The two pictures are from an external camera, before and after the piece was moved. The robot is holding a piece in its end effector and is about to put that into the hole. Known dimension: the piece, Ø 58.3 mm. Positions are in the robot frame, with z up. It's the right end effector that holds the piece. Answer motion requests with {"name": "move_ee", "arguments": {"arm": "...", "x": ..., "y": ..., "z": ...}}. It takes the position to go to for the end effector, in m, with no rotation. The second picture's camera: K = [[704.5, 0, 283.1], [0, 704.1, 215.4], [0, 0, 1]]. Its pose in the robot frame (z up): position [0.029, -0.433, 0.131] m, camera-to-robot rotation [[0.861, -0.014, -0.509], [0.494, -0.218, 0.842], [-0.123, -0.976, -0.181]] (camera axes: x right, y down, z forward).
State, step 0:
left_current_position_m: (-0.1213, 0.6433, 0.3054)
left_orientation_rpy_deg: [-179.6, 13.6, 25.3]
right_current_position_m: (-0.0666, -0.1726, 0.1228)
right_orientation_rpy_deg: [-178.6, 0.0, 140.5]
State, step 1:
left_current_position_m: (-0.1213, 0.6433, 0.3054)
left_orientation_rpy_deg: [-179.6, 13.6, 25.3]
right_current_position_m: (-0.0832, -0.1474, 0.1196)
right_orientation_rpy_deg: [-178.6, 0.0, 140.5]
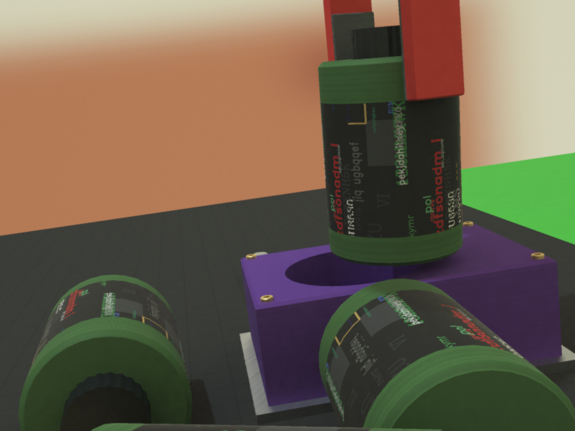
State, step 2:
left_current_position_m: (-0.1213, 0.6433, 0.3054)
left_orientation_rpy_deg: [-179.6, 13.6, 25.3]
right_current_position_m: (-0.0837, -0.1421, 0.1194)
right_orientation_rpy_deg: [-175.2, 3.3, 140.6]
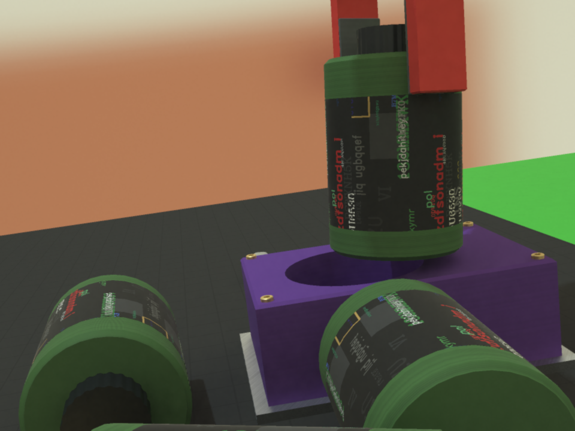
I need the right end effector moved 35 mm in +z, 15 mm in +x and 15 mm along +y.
{"name": "move_ee", "arguments": {"arm": "right", "x": -0.0687, "y": -0.1271, "z": 0.1544}}
